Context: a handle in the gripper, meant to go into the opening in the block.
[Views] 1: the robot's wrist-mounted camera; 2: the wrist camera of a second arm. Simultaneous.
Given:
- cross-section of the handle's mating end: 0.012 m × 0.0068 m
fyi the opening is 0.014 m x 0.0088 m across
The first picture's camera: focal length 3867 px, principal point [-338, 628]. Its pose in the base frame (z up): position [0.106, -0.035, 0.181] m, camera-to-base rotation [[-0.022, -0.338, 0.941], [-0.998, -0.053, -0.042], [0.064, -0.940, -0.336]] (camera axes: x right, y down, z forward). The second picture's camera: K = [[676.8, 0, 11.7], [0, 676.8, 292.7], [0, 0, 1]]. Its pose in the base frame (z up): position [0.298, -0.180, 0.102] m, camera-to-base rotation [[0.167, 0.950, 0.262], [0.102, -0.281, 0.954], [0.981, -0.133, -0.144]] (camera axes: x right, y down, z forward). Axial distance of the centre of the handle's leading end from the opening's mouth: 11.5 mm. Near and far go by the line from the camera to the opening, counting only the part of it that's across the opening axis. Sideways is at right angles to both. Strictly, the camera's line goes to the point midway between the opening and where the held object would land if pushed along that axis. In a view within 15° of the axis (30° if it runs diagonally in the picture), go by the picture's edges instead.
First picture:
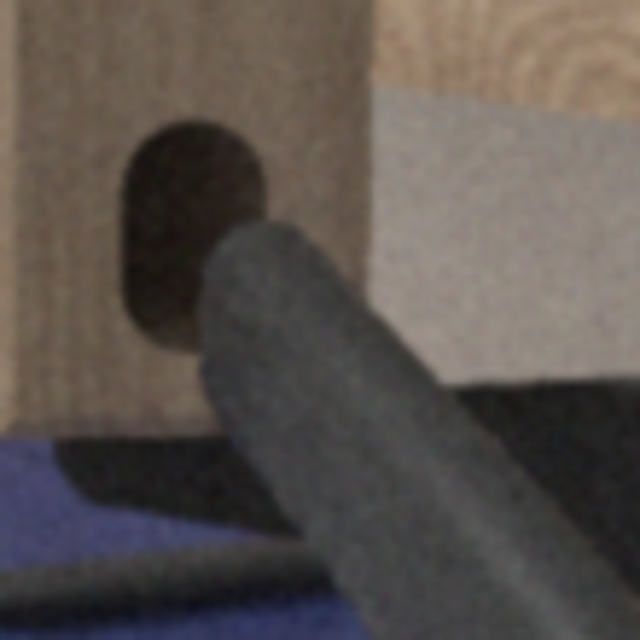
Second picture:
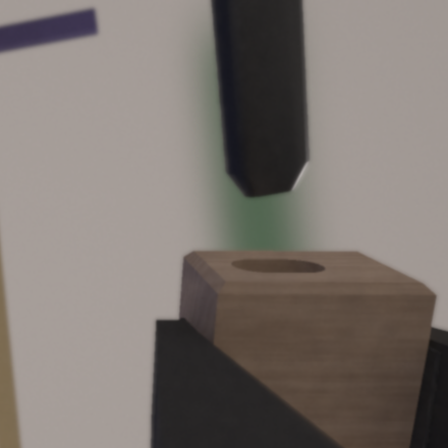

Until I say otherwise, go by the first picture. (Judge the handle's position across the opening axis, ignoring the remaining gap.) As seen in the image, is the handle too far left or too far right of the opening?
Too far right
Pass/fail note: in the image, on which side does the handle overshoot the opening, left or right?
Right
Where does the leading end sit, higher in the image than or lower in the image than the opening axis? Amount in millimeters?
lower, 2.9 mm
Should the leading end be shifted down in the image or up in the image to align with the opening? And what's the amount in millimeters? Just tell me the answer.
up, 2.9 mm
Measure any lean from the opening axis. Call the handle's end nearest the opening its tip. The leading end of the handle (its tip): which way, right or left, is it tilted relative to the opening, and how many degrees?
Left, 3°
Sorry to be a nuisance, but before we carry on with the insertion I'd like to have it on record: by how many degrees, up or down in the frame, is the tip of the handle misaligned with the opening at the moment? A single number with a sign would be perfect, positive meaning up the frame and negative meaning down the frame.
+10°
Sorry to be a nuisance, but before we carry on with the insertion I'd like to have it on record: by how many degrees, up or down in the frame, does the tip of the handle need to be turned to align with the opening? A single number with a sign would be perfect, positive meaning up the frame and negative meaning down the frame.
-10°
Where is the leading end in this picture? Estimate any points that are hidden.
[245, 305]
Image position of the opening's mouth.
[193, 238]
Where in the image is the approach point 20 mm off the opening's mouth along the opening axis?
[255, 266]
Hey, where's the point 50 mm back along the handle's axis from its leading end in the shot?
[492, 612]
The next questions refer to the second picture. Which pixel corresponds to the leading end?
[268, 192]
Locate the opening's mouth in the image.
[277, 265]
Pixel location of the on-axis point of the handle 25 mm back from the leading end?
[257, 14]
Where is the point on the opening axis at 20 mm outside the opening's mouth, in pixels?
[292, 133]
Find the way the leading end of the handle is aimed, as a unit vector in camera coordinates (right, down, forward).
[0.18, 0.93, 0.32]
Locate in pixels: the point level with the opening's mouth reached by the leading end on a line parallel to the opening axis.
[260, 267]
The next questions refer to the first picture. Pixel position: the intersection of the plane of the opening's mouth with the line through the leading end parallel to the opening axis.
[210, 287]
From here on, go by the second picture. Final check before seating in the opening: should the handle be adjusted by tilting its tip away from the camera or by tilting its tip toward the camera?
It should be adjusted by tilting its tip 6° toward the camera.
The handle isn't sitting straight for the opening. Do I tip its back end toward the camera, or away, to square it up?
Away
